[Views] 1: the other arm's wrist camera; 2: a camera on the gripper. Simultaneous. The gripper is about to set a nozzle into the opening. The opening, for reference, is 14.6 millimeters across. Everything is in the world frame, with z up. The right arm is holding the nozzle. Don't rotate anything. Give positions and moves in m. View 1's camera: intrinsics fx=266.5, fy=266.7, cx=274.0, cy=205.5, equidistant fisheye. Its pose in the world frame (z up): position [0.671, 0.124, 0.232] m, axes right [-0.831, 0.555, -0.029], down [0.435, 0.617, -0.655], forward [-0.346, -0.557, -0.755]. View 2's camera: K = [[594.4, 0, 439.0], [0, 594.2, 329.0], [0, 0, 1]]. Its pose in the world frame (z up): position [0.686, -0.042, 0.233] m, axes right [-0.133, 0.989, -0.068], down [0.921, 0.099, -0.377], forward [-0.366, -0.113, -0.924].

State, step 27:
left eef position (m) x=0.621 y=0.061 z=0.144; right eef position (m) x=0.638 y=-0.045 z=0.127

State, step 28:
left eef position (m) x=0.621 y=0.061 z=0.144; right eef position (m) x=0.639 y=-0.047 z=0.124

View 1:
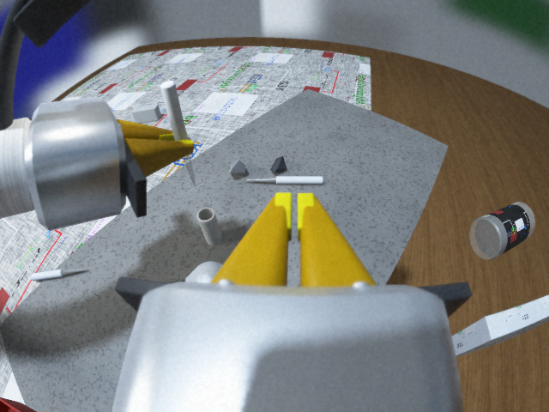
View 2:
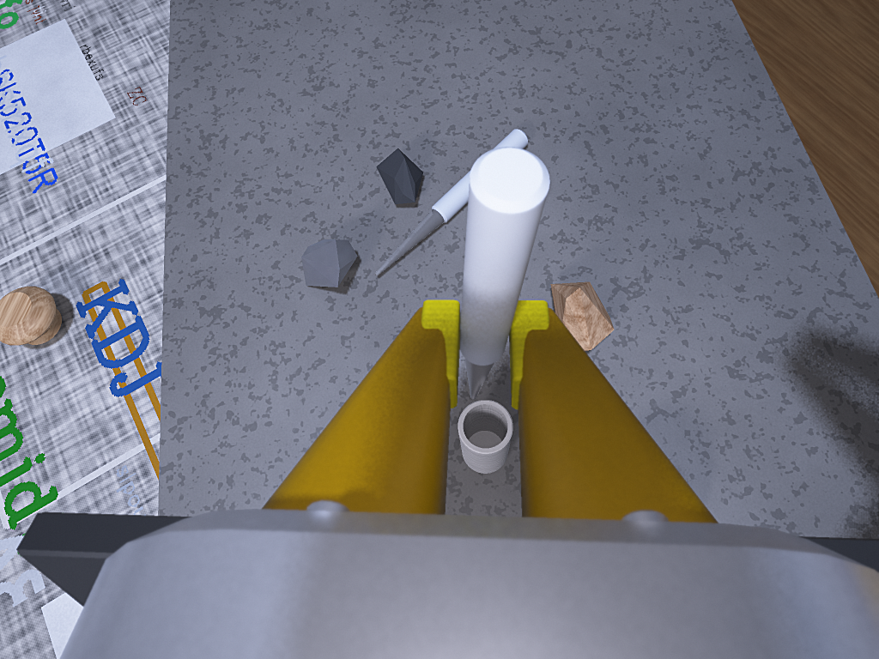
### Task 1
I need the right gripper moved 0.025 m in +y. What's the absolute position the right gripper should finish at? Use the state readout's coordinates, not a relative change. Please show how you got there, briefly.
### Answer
Now at x=0.639 y=-0.047 z=0.124
Move by x=0.000 y=0.025 z=0.000
x: 0.639 + 0.000 = 0.639
y: -0.047 + 0.025 = -0.022
z: 0.124 + 0.000 = 0.124
Answer: x=0.639 y=-0.022 z=0.124

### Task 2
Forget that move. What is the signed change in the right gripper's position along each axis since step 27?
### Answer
x=0.001 y=-0.002 z=-0.003

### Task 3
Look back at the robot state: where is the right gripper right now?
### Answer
x=0.639 y=-0.047 z=0.124
